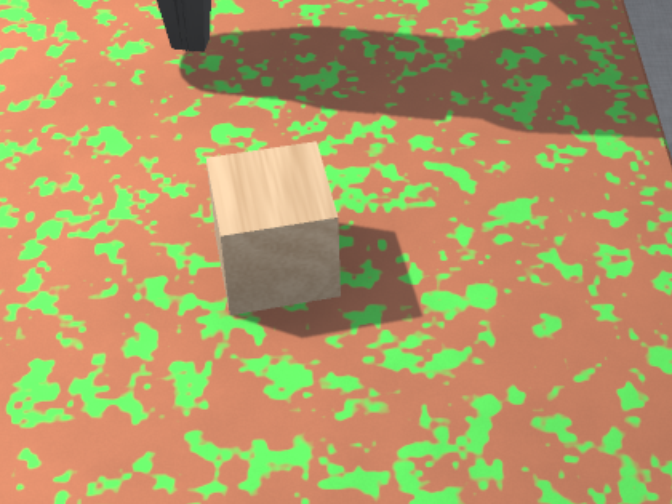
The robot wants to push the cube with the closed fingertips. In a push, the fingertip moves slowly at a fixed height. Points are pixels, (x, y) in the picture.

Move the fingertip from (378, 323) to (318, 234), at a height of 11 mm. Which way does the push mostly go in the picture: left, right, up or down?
up

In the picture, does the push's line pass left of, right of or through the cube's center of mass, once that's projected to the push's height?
Right of it

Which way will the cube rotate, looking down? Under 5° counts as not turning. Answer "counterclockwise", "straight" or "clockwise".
counterclockwise
